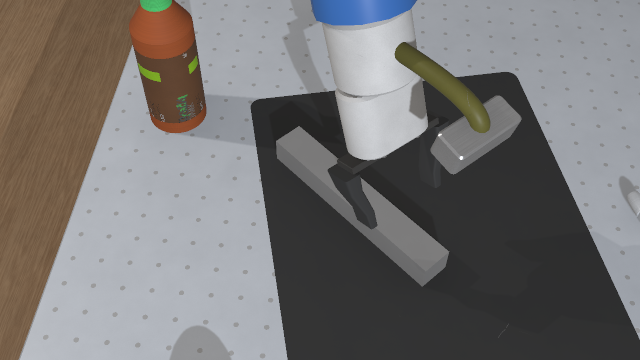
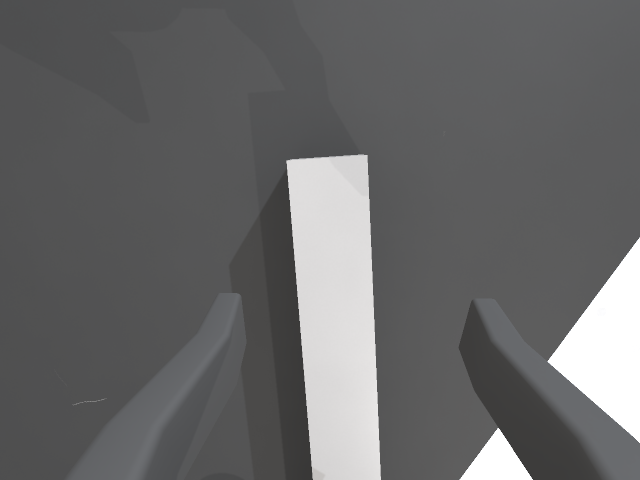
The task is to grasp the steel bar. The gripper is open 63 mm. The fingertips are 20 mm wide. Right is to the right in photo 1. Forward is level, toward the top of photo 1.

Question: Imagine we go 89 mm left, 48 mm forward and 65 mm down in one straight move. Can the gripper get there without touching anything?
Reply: No
